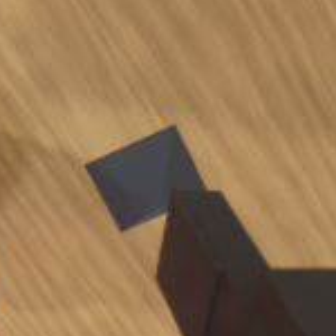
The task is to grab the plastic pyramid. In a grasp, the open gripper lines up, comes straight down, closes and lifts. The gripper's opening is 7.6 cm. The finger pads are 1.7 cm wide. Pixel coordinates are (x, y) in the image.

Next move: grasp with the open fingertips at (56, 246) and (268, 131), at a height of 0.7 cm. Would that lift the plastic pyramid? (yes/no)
no
